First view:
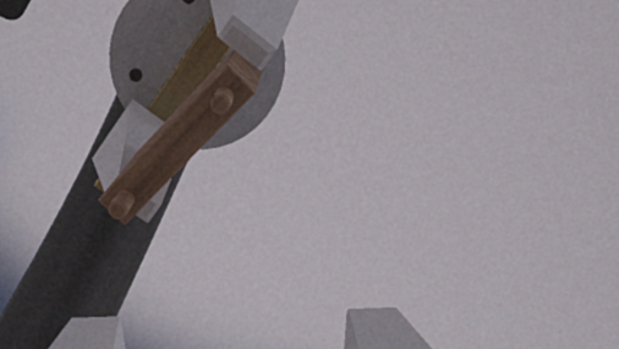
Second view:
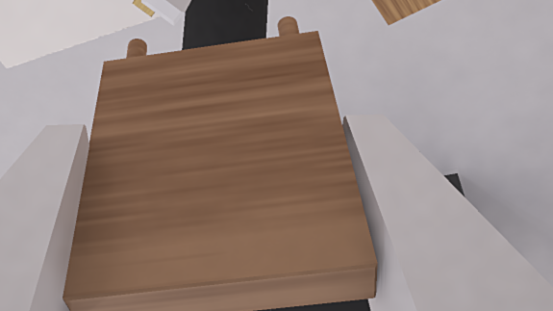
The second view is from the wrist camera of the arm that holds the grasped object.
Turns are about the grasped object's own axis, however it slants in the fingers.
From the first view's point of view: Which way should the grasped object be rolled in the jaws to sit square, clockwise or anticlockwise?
Anticlockwise
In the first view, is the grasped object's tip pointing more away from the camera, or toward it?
Toward
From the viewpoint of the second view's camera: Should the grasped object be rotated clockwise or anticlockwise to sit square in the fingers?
Clockwise
